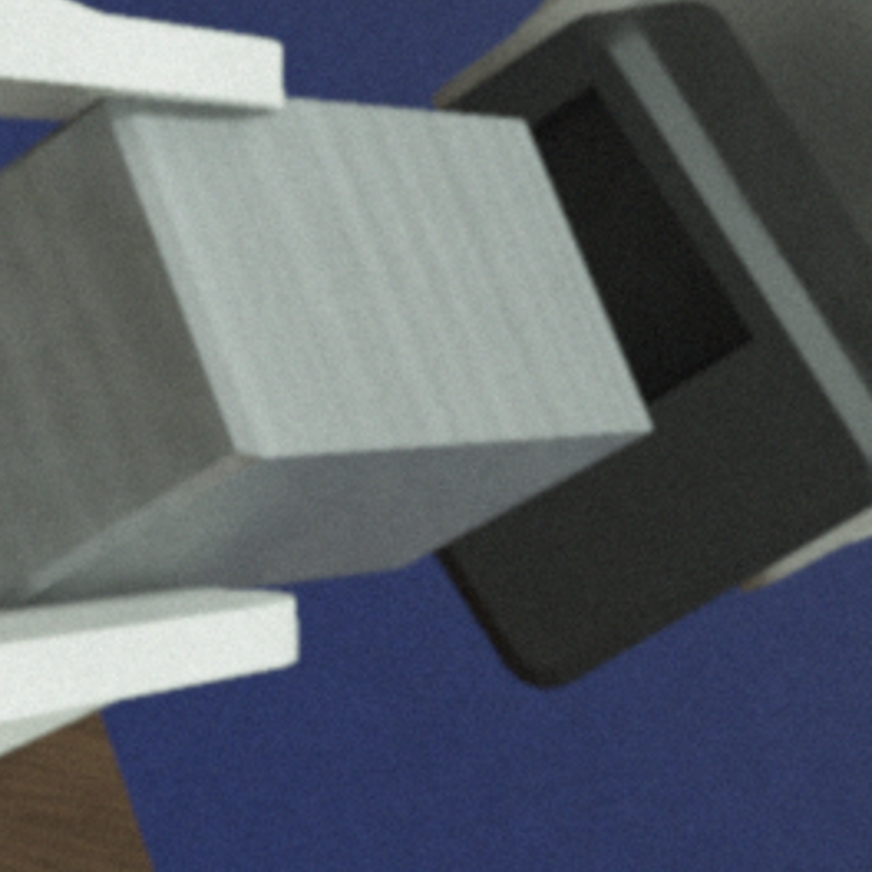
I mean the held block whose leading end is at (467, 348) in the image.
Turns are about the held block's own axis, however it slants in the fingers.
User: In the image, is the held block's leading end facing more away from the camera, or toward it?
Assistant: Away

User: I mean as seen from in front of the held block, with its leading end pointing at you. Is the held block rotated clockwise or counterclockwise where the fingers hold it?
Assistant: Clockwise

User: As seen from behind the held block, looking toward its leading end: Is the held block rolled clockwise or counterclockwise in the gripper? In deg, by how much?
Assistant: Counterclockwise, 25°

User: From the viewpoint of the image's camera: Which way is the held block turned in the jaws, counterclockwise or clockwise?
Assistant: Counterclockwise
